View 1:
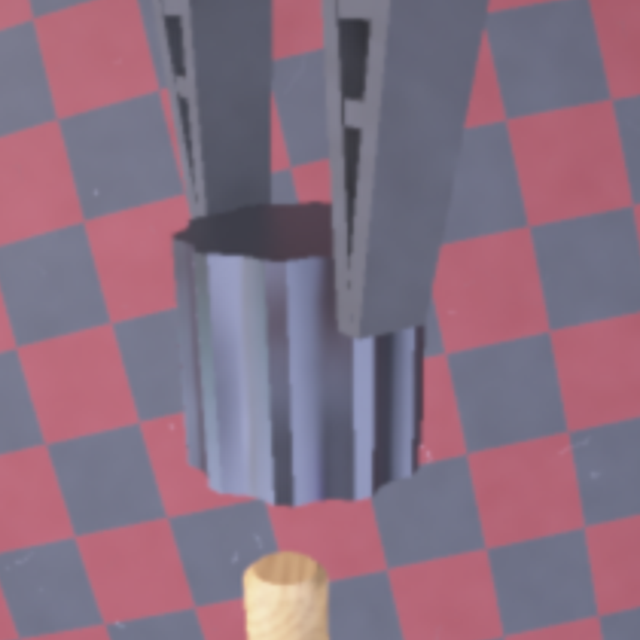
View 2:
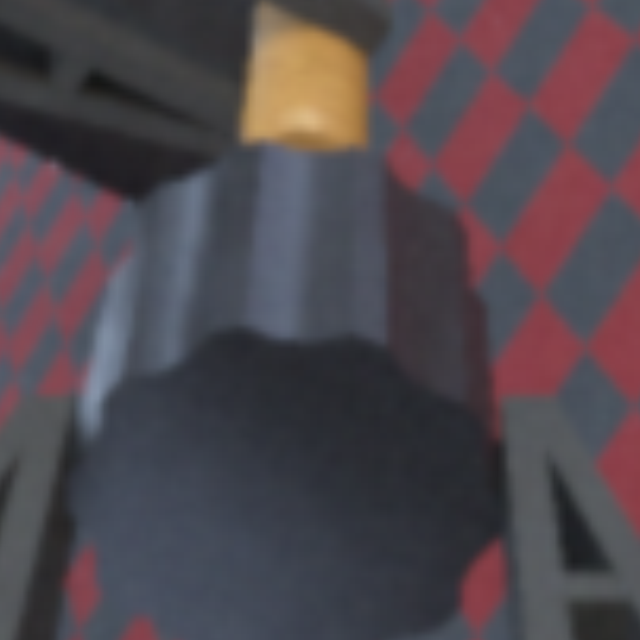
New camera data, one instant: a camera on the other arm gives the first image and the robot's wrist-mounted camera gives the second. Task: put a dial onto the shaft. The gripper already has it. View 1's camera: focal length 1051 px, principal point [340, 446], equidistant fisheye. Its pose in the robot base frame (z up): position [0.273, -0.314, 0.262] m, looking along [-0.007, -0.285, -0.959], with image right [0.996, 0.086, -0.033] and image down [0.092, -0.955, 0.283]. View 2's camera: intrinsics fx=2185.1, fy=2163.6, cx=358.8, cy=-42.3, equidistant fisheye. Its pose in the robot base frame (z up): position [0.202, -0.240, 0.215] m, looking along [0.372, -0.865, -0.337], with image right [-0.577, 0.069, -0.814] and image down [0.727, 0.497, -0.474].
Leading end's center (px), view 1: [305, 450]
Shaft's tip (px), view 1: [285, 568]
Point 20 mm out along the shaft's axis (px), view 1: [277, 387]
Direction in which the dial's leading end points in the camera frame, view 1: [0.01, 0.90, 0.43]
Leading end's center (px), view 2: [297, 304]
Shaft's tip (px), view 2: [302, 173]
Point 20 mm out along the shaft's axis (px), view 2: [293, 324]
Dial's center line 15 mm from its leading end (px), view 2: [289, 436]
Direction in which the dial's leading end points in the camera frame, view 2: [0.00, -0.35, 0.94]
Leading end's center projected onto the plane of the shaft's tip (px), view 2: [302, 211]
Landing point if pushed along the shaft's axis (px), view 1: [308, 560]

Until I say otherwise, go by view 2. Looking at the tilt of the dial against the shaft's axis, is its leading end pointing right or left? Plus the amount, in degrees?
0°

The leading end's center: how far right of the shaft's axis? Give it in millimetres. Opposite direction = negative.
0.2

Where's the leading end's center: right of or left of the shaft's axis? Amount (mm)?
Right, 0.2 mm

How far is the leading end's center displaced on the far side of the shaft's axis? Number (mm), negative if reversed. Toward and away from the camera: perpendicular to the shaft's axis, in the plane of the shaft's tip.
2.8

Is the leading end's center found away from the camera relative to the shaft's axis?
Yes
